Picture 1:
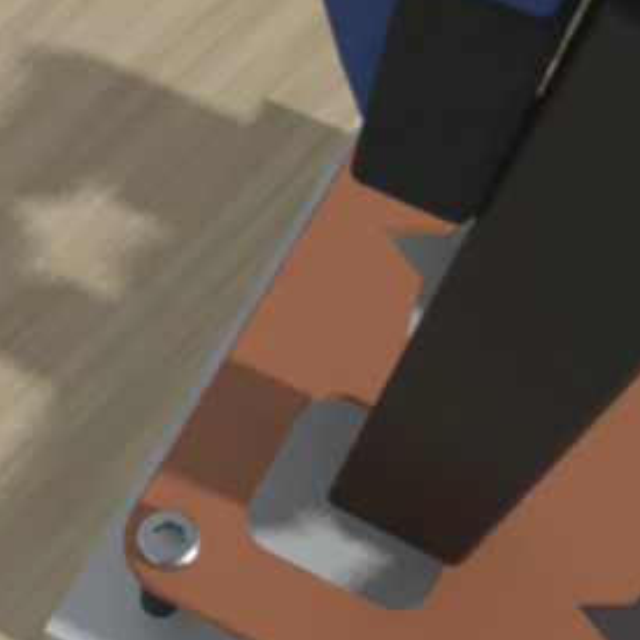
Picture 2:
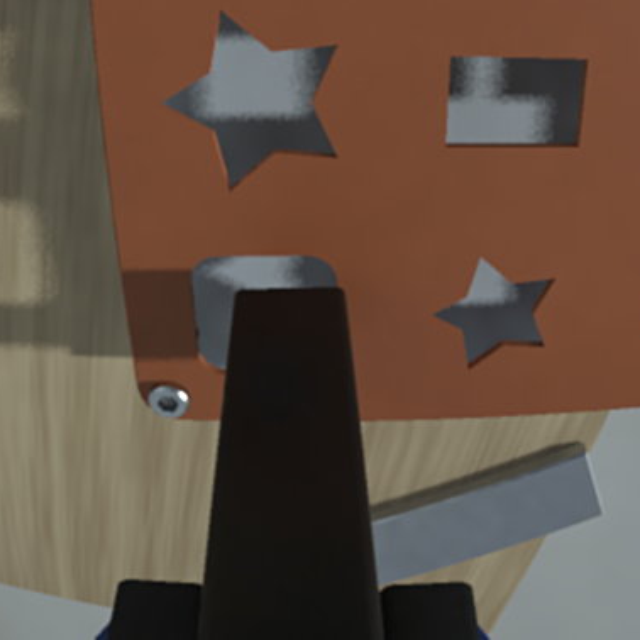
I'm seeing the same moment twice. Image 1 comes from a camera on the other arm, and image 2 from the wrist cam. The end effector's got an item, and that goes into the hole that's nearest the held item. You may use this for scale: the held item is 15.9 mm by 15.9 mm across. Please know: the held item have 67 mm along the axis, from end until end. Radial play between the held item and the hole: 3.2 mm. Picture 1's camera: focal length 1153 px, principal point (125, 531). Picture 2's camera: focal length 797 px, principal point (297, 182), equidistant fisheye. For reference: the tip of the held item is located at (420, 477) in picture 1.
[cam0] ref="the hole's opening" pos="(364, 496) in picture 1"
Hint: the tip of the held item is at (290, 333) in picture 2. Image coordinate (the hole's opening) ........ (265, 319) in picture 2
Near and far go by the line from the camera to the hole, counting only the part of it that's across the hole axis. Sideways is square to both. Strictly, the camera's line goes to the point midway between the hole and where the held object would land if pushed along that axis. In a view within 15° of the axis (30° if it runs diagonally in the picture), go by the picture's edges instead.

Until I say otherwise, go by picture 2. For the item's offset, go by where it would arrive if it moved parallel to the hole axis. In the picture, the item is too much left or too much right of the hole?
Too much right
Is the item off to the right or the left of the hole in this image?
The right
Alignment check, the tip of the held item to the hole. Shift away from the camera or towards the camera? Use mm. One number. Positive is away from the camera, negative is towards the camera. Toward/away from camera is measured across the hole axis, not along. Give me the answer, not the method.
+2.2
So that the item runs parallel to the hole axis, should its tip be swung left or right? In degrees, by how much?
2° right
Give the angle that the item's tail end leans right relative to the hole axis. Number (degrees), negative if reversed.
+2
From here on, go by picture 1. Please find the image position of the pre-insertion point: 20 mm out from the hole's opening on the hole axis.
(408, 412)
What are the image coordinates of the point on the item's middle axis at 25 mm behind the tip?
(502, 359)
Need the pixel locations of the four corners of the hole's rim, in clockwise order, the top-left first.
(317, 378), (493, 463), (415, 625), (231, 531)
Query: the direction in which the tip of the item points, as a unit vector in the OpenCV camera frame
[-0.05, 0.37, 0.93]
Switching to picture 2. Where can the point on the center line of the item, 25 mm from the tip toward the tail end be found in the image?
(291, 447)
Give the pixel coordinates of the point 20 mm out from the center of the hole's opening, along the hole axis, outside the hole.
(256, 400)
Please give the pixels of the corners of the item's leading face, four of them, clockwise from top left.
(233, 287), (345, 285), (344, 375), (239, 376)
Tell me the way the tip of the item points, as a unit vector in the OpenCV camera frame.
[-0.01, -0.39, 0.92]
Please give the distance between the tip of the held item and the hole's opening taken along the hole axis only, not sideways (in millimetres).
6.5
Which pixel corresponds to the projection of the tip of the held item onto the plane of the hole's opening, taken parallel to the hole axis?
(292, 309)
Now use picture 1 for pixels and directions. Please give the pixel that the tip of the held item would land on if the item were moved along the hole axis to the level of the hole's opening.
(405, 501)
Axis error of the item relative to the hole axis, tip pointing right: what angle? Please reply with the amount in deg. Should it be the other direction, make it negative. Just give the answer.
-2
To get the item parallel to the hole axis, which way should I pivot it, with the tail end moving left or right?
Left
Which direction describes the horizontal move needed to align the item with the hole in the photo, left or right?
Left
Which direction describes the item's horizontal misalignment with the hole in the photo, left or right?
Right
